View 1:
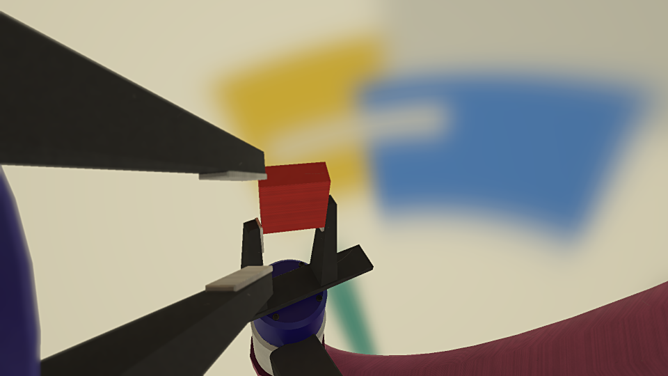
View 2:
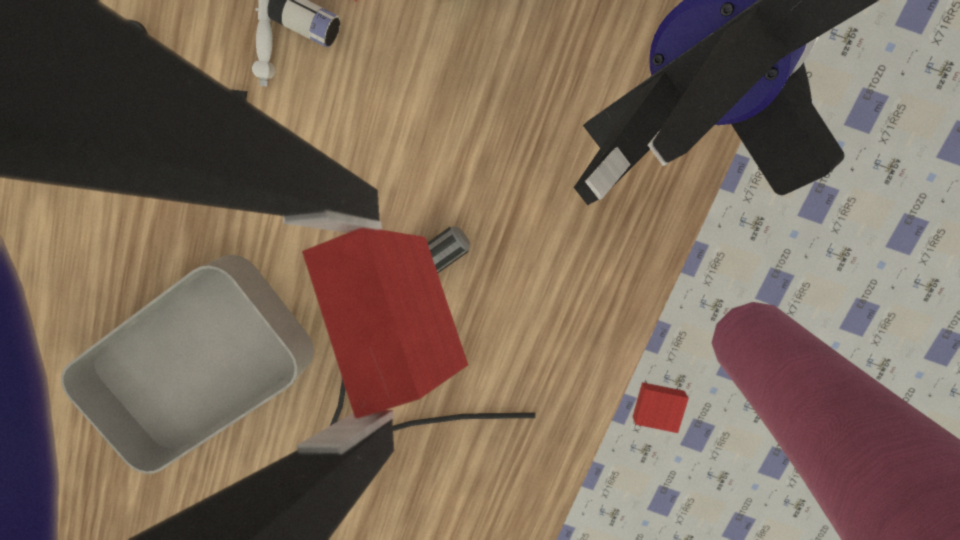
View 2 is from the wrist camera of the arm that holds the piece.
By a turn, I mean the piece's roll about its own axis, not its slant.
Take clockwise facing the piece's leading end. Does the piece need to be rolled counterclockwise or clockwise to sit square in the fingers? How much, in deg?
counterclockwise, 15 degrees

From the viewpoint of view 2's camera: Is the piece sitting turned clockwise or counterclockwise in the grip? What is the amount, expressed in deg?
counterclockwise, 15 degrees

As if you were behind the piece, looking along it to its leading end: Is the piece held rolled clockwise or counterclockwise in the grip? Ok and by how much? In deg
counterclockwise, 15 degrees

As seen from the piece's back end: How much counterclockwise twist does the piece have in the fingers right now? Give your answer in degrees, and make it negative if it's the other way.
15
